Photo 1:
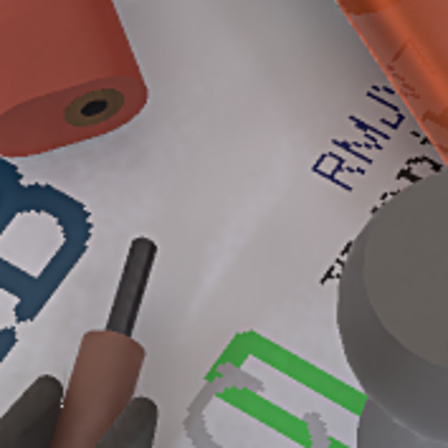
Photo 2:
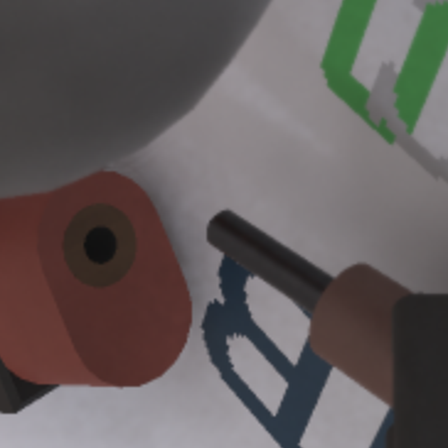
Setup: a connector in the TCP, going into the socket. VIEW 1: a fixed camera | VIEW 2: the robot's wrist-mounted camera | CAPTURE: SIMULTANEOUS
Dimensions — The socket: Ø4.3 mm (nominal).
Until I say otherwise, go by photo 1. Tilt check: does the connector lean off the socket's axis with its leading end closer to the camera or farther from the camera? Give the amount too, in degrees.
6 degrees farther
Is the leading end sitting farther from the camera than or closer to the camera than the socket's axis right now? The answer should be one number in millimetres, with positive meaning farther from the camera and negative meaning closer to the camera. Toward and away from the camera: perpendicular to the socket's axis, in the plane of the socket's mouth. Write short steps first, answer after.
Photo 1: leading end at (145, 242), socket at (94, 107)
Photo 2: leading end at (216, 224), socket at (100, 245)
Let g be the gap along the axis, d the offset away from photo 1's camera, and s the offset to the right in photo 1
s ≈ -0.2 mm
In photo 1 it looks 21.2 mm out along the axis: 0.87 g + 0.5 d = 21.2
In photo 2 it looks 12.0 mm out along the axis: 0.46 g + 0.78 d - 0.41 s = 12.0
Solving: g = 23.6 mm, d = 1.4 mm
Answer: 1.4
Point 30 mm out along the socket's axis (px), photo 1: (158, 272)
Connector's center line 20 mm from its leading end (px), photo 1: (110, 358)
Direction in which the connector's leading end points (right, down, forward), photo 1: [0.23, -0.88, 0.43]
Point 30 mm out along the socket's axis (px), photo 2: (242, 224)
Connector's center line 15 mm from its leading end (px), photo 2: (321, 294)
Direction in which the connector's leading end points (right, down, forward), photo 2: [-0.71, -0.29, 0.64]
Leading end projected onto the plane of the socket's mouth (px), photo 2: (108, 240)
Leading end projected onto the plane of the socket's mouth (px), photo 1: (94, 111)
